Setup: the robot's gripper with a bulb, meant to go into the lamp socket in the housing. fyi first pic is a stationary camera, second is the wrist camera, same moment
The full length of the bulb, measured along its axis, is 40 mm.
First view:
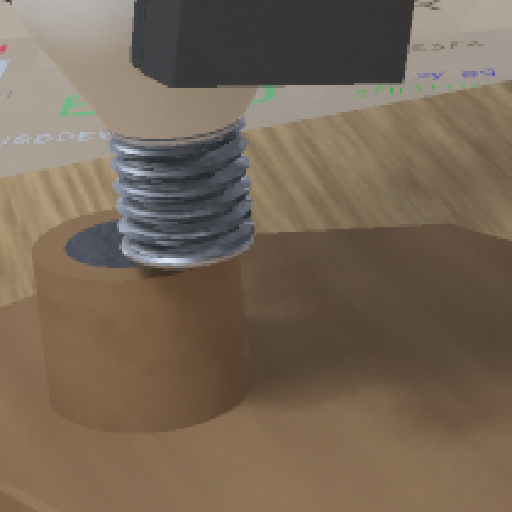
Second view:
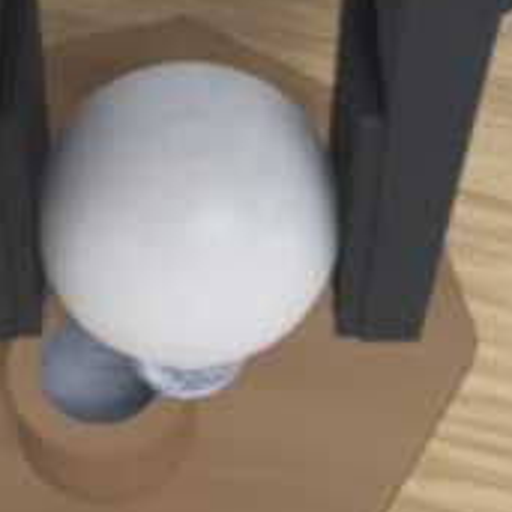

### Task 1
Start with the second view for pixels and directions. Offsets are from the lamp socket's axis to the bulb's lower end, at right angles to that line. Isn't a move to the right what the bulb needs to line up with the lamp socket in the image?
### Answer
No

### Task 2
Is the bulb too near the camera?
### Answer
No
